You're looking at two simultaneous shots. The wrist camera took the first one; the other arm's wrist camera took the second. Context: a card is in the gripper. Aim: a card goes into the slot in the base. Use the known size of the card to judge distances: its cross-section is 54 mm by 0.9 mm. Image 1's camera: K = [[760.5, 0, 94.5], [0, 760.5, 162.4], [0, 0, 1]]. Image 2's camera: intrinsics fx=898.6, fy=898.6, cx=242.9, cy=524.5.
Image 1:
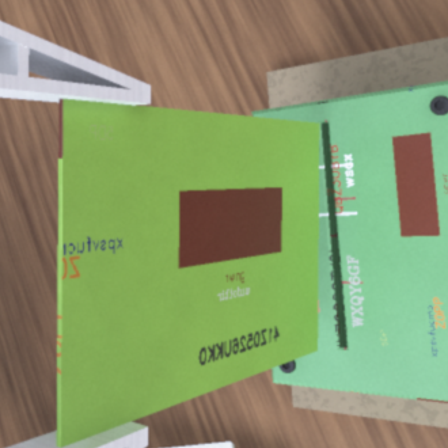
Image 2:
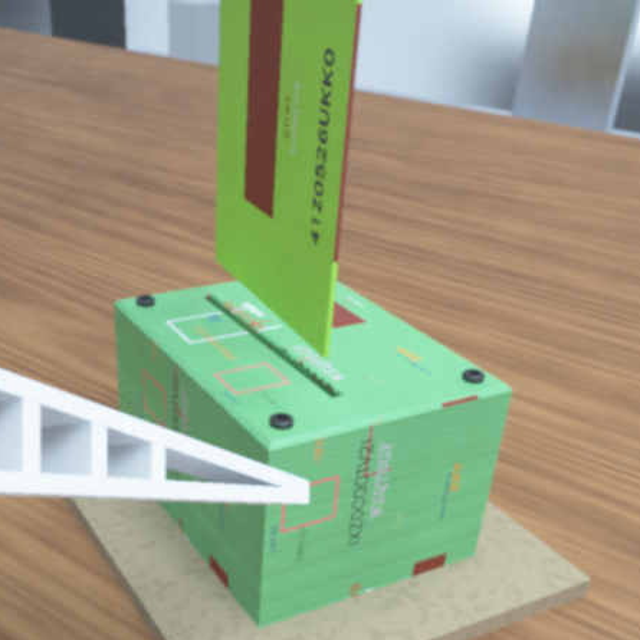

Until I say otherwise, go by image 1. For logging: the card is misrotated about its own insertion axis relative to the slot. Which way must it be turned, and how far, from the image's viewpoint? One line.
counterclockwise 5 degrees
